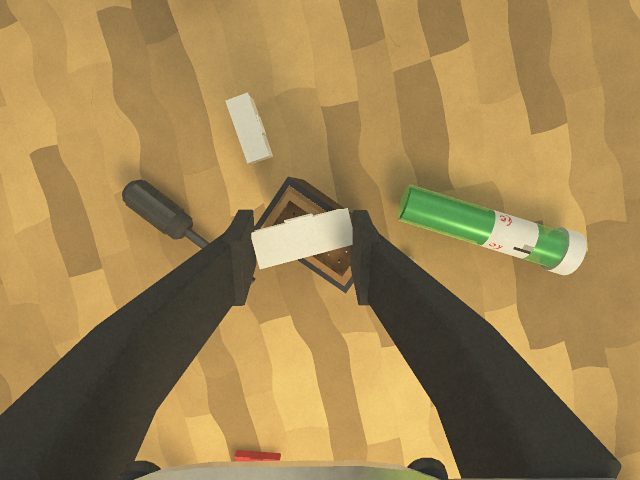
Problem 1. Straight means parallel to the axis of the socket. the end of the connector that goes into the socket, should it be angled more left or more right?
right
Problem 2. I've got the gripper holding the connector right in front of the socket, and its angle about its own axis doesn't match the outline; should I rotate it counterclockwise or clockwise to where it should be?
Rotate it 48.7° clockwise.
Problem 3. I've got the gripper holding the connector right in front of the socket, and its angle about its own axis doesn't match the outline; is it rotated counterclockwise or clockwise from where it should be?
It's rotated 48.7° counterclockwise from where it should be.
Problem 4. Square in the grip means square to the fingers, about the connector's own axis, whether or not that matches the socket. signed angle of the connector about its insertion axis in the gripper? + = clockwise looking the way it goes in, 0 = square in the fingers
-14.4°
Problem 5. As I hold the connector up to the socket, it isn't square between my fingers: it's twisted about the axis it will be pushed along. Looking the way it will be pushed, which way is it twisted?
Counterclockwise
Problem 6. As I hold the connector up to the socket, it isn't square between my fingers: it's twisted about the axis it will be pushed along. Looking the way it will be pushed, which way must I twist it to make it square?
Clockwise
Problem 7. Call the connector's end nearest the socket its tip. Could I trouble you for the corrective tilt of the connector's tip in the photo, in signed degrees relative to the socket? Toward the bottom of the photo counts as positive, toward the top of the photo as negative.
-2.9°
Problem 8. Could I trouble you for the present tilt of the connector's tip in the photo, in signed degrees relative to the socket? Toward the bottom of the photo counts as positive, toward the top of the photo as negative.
+2.9°
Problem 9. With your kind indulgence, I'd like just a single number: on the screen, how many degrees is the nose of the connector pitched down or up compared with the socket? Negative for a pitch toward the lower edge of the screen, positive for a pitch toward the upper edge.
-2.9°
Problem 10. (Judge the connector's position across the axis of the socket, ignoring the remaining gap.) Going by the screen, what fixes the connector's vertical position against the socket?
Bring it lower
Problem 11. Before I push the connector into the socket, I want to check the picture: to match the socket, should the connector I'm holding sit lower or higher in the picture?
lower
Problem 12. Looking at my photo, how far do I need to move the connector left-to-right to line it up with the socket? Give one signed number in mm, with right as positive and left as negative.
+6.5 mm
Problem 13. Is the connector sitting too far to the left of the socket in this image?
Yes
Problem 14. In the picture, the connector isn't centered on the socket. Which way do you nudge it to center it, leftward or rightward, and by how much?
Rightward, 6.5 mm
